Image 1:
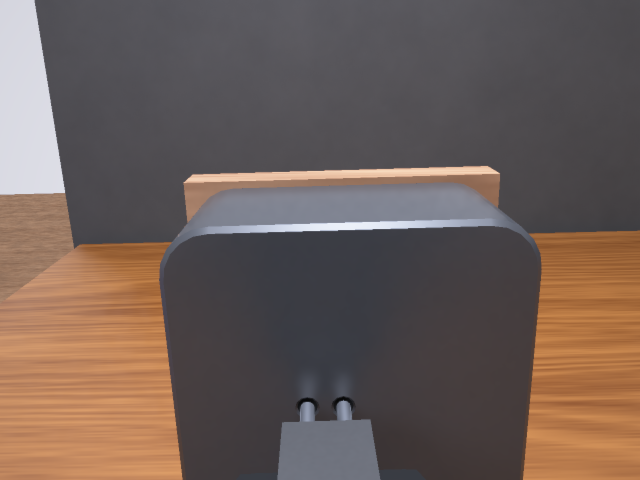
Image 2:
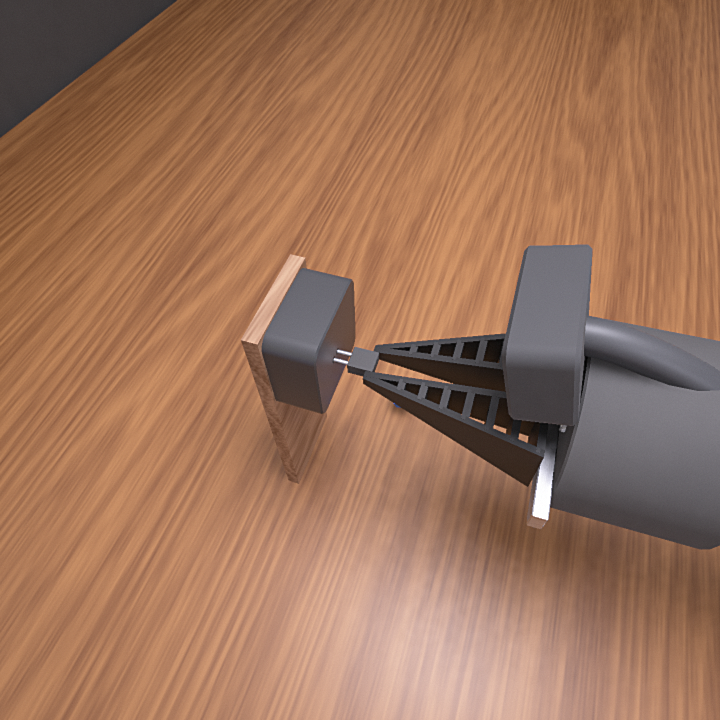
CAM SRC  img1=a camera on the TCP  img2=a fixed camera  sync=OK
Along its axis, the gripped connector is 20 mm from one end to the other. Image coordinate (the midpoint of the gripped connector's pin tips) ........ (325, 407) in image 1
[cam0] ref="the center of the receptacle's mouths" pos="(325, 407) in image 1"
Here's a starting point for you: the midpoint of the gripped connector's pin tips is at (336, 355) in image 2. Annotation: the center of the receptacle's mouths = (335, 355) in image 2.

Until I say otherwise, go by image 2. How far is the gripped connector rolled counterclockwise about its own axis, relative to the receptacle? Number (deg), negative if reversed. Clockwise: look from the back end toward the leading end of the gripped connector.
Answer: 0
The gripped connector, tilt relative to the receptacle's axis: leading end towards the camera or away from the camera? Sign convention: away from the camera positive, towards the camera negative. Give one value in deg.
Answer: 0
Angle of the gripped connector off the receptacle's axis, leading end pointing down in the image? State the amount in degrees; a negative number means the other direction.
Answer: 1
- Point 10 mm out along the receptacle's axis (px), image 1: (326, 453)
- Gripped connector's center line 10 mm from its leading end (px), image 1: (327, 453)
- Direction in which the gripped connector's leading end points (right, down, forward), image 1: [-0.01, -0.29, 0.96]
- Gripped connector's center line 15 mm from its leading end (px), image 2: (366, 363)
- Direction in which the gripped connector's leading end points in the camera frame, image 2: [-0.95, -0.24, 0.19]
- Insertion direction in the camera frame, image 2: [-0.95, -0.25, 0.19]
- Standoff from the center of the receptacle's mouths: 0.2 mm
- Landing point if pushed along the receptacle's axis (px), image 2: (335, 355)
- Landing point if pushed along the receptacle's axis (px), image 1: (325, 406)
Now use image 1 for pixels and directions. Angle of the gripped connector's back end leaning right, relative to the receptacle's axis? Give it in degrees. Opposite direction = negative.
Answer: 0
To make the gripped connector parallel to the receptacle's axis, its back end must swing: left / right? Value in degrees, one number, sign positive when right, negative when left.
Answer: 0
